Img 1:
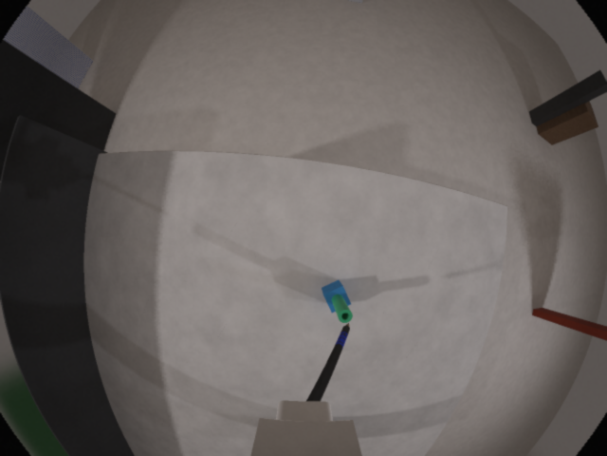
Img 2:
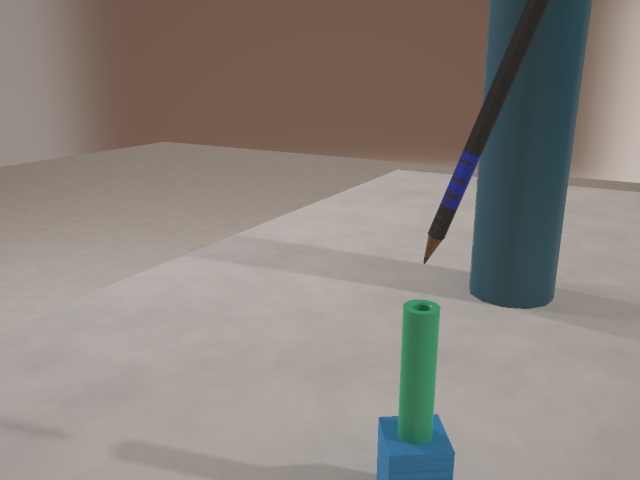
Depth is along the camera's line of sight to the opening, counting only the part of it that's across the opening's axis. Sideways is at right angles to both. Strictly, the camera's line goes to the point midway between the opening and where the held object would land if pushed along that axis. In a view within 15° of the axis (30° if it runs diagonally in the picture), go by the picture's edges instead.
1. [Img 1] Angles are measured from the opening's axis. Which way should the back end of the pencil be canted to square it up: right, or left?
It should be canted right.
